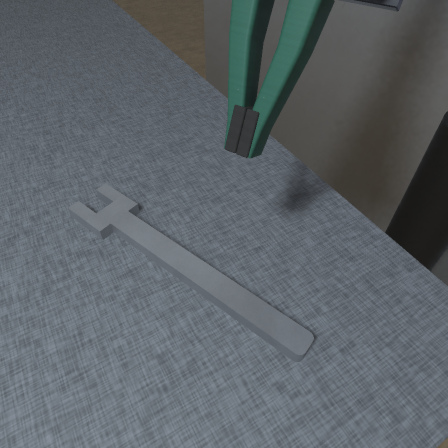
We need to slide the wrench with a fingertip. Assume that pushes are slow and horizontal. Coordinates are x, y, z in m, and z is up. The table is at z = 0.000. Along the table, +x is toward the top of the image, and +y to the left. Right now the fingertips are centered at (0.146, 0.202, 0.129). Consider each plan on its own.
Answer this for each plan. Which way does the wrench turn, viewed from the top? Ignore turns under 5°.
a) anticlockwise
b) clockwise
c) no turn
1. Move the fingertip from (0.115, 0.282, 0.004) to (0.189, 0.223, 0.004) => a
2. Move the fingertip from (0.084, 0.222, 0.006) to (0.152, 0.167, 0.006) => a
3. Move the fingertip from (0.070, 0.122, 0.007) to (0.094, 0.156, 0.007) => c
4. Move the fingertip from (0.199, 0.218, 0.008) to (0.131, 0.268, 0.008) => b
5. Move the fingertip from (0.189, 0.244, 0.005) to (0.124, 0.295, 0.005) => a
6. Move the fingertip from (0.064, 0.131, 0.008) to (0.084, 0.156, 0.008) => c
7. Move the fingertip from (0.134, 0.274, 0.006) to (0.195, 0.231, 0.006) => a
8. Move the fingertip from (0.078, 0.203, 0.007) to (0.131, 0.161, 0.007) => a
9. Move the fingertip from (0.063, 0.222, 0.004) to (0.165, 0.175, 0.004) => a
